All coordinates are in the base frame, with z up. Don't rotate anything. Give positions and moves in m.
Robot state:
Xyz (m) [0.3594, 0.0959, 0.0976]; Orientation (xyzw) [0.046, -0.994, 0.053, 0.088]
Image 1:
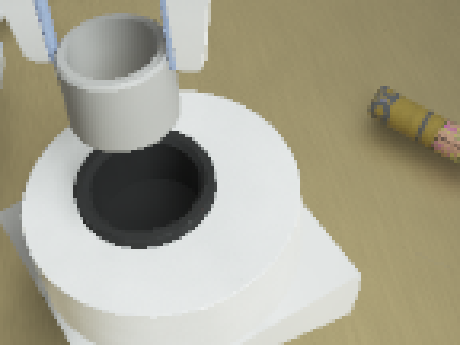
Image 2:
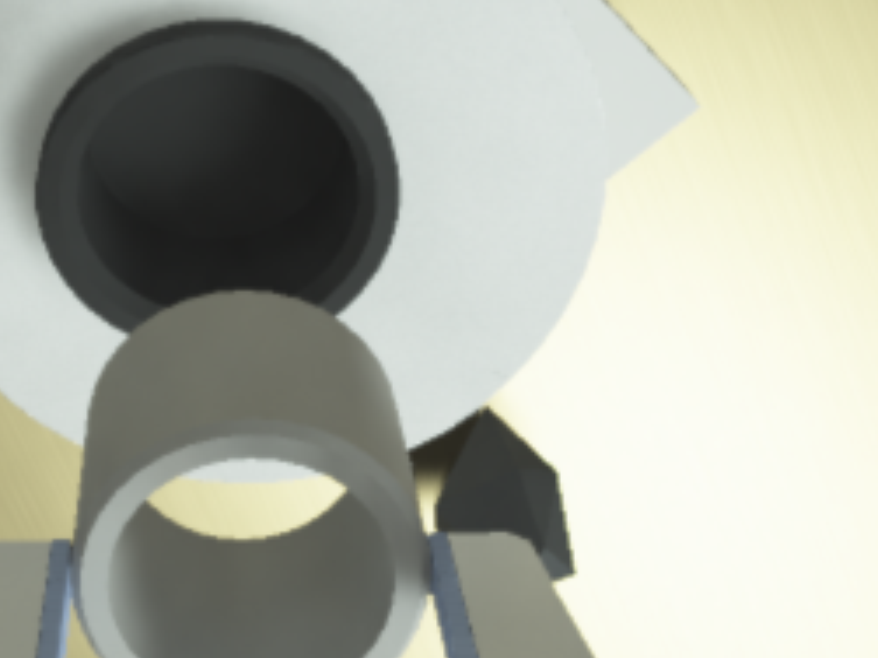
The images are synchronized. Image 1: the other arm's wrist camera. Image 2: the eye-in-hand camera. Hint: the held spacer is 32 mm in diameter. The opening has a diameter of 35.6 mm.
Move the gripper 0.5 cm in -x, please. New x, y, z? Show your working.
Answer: Now at [0.3594, 0.0959, 0.0976]
Move by [-0.0050, 0.0000, 0.0000]
x: 0.3594 - 0.0050 = 0.3544
y: 0.0959 + 0.0000 = 0.0959
z: 0.0976 + 0.0000 = 0.0976
Answer: [0.3544, 0.0959, 0.0976]
